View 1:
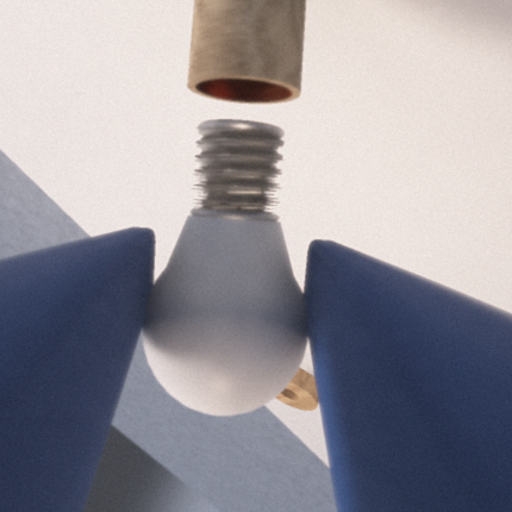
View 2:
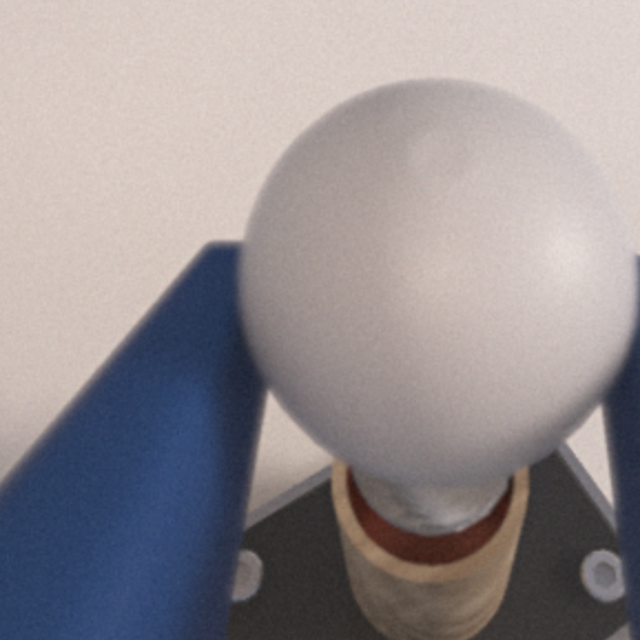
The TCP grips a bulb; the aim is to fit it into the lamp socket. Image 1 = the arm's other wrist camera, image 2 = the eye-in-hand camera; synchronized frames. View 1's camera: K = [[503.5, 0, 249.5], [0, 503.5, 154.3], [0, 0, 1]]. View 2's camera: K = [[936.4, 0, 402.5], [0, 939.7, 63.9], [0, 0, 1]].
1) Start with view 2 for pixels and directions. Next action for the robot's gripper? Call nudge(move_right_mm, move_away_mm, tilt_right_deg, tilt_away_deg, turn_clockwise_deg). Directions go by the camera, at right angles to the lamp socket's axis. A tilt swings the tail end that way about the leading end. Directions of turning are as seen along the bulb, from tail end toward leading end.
nudge(0.0, 0.3, 0, 0, 0)
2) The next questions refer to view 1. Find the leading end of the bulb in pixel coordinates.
(241, 127)
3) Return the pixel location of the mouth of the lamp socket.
(243, 91)
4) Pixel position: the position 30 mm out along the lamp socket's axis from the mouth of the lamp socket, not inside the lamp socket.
(232, 251)
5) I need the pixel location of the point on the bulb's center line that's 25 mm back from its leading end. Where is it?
(230, 262)
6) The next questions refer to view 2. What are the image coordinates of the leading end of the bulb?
(430, 451)
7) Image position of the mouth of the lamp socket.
(429, 473)
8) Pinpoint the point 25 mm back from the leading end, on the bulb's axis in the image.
(434, 338)
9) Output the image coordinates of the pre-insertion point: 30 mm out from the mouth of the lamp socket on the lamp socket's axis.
(432, 346)
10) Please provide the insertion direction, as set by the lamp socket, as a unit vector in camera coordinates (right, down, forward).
[0.01, 0.68, 0.73]
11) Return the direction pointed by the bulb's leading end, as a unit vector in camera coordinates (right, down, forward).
[0.01, 0.68, 0.73]
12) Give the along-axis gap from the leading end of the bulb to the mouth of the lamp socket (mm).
7
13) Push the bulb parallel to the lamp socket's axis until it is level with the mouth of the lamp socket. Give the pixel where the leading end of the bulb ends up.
(429, 475)
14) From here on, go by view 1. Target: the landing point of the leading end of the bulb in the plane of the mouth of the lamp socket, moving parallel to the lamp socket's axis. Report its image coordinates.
(244, 91)
